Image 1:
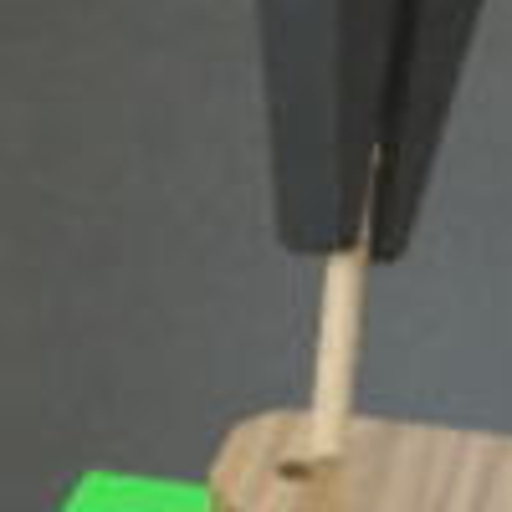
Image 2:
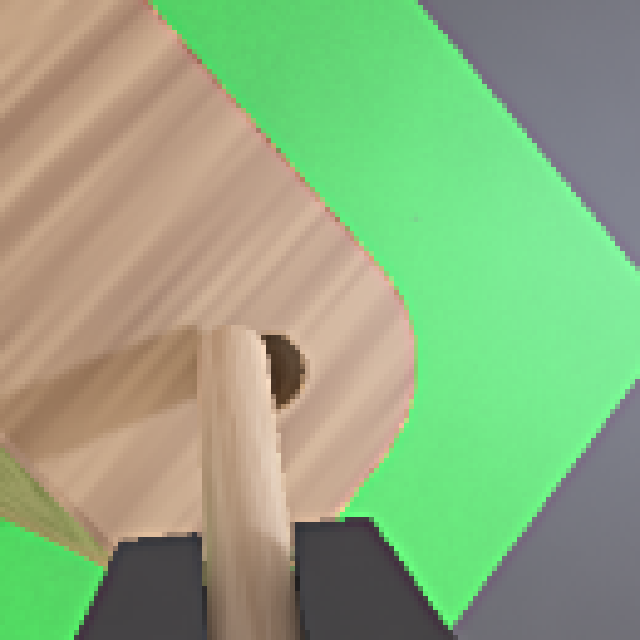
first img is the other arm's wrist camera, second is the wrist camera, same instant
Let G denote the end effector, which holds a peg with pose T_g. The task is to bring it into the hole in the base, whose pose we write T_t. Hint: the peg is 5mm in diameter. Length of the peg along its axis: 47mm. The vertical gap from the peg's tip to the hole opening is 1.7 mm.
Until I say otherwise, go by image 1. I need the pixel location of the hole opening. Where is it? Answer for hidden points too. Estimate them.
(296, 470)
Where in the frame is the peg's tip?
(326, 456)
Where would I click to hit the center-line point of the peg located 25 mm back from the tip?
(345, 279)
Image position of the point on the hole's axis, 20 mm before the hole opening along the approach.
(298, 342)
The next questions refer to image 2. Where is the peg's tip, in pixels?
(231, 356)
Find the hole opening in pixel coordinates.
(272, 371)
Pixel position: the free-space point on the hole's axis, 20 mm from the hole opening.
(416, 393)
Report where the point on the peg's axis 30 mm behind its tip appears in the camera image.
(252, 608)
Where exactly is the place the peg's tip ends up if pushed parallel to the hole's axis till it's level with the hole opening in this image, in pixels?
(221, 355)
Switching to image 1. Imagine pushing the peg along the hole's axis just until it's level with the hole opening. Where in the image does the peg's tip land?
(326, 466)
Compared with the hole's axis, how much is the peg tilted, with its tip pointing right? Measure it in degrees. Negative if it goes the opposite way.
-5
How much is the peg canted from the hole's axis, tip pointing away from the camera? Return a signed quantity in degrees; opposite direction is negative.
-31
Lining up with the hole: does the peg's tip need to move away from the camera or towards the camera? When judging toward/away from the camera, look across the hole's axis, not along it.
towards
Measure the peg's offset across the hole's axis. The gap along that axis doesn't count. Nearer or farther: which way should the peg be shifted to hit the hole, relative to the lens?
Nearer
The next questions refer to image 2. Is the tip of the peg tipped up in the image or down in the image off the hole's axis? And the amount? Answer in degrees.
up, 26°
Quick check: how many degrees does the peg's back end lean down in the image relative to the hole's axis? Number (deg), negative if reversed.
26
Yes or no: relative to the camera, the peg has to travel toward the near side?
No
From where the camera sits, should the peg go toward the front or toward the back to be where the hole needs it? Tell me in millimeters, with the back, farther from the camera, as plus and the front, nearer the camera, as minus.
+4 mm
